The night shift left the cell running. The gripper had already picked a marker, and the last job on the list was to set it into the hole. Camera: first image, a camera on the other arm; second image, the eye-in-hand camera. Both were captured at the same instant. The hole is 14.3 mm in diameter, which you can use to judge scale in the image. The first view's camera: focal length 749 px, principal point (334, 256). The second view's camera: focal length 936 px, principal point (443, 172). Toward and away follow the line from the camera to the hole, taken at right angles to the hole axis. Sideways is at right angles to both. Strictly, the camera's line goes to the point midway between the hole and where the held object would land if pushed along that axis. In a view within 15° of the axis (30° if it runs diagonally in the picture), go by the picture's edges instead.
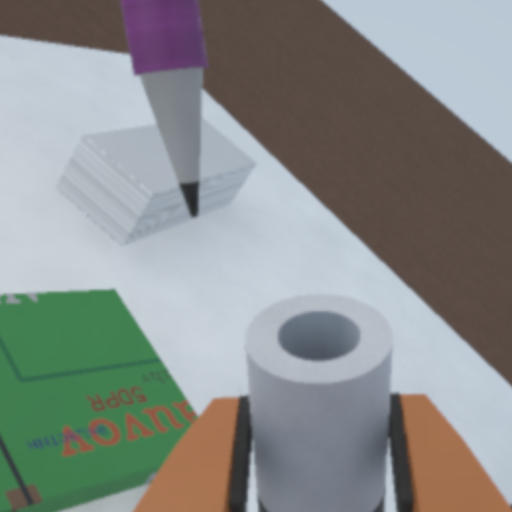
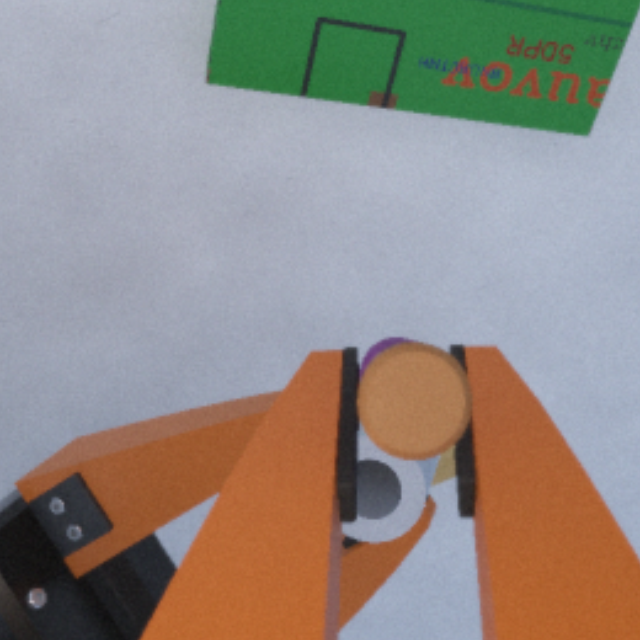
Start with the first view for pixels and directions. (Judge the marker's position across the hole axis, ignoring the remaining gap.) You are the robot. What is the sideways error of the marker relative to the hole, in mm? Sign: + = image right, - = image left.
-20.8 mm
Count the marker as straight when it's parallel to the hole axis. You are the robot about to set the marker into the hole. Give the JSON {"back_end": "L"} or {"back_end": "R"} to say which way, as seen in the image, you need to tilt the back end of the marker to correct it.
{"back_end": "R"}
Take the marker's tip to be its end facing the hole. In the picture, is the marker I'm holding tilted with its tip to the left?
No
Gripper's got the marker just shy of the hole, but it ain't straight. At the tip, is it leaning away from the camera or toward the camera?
Toward
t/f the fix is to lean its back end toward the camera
true
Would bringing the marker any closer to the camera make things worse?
No
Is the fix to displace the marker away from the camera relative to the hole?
No
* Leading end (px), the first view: (194, 216)
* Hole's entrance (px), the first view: (319, 334)
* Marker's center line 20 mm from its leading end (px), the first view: (177, 110)
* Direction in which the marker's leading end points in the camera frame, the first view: [0.12, 0.97, 0.22]
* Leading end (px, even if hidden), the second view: (391, 367)
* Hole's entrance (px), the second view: (370, 489)
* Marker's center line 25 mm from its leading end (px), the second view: (395, 373)
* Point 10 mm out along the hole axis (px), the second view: (361, 509)
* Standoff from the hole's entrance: 10.8 mm
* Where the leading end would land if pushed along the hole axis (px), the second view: (400, 352)
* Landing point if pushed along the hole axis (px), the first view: (199, 265)
